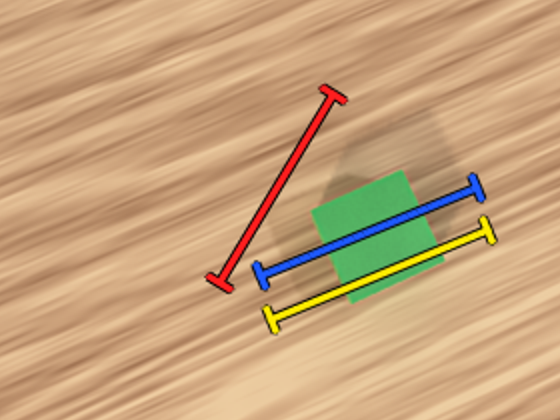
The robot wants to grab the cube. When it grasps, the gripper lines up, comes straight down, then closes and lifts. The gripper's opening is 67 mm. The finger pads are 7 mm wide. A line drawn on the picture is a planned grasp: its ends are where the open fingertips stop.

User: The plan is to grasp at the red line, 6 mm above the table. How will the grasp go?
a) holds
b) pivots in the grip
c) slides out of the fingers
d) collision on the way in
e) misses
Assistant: e
